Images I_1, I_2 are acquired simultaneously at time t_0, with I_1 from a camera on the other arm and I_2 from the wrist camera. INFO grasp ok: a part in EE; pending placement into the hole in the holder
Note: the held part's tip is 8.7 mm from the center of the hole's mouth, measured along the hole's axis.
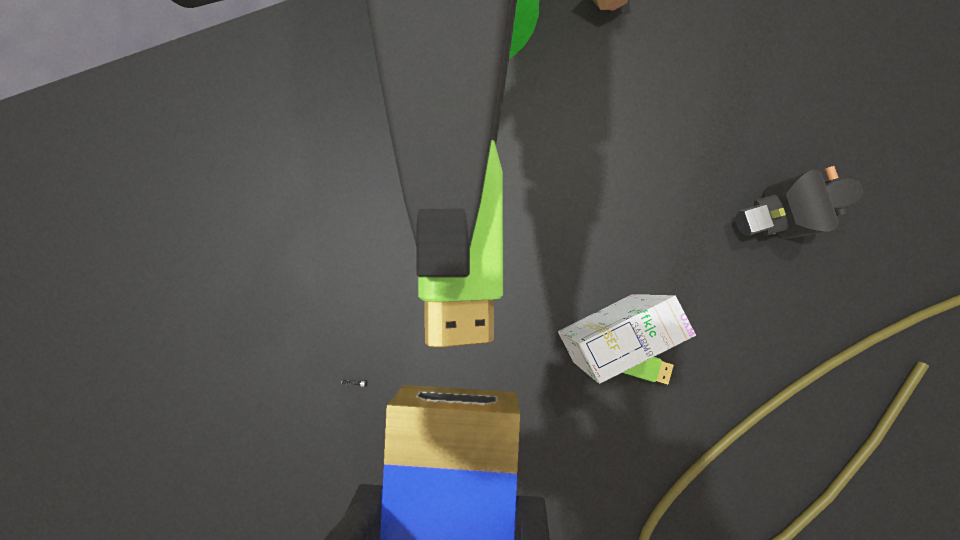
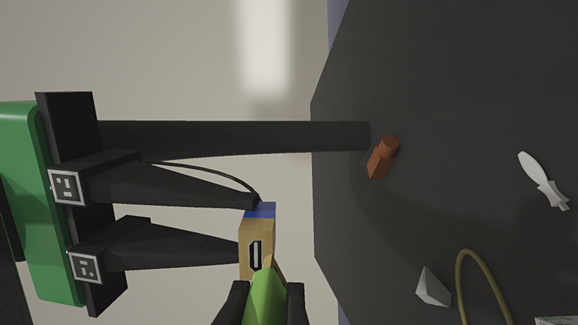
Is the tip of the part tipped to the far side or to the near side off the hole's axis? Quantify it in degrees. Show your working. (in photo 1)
If it were straight, the part would be seen about 80° from end-on
It's seen about 79° from end-on
Its back end leans 80 - 79 = 1° to the near side, so its tip points to the far side
Answer: 1 deg to the far side

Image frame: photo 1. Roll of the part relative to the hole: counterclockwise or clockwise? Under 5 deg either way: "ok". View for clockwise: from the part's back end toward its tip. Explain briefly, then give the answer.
Across its tip, its midline runs from (428, 346) to (493, 340)
Matched to the hole, that would run from (427, 343) to (496, 343)
So it's rolled about 26° counterclockwise
Answer: counterclockwise

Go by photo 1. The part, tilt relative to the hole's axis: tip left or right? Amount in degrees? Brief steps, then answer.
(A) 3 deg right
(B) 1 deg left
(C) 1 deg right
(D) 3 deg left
Tip at (461, 343)
10 mm back along its center line: (461, 293)
If it were straight, that would be at (464, 293)
The difference has a component of 2.8 px left
At about 4.97 px/mm, that's 2.8 / 4.97 = 0.6 mm
Its back end leans asin(0.6 / 10) = 3° that way, so its tip points right
Answer: A

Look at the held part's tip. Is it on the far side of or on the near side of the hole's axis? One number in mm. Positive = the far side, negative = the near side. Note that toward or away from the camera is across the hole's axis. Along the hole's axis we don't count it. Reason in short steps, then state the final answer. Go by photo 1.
Photo 1: tip at (461, 343), hole at (456, 398)
Photo 2: tip at (274, 271), hole at (255, 256)
Let g be the gap along the axis, d the offset away from photo 1's camera, and s the offset to the right in photo 1
s ≈ 0.4 mm
In photo 1 it looks 10.6 mm out along the axis: 0.96 g + 0.29 d = 10.6
In photo 2 it looks 7.8 mm across the axis (right is positive): 0.97 d + 0.26 s = 7.8
Solving: g = 8.6 mm, d = 7.9 mm
Answer: 7.9

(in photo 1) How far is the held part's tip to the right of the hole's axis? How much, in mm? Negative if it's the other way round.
0.4
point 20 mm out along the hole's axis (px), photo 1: (462, 289)
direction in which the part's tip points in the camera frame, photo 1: [0.01, 1.00, 0.02]
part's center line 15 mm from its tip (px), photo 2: (271, 303)
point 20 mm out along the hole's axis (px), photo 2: (247, 296)
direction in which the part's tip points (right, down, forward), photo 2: [0.02, -0.23, 0.97]
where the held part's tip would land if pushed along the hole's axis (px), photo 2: (276, 256)
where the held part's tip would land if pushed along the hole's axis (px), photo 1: (459, 386)

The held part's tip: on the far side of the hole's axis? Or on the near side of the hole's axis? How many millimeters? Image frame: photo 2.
1.2 mm to the near side

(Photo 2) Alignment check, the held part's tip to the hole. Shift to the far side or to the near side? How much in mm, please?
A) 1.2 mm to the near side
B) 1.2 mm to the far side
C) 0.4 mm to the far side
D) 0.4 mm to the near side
B
